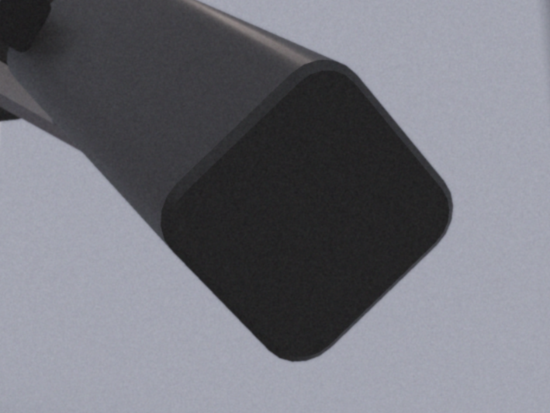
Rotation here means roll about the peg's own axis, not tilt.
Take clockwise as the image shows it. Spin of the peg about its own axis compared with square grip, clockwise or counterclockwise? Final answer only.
clockwise
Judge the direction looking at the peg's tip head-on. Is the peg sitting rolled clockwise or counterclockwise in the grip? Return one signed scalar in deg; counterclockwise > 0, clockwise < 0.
-16
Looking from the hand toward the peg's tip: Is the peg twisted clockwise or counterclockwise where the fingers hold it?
counterclockwise
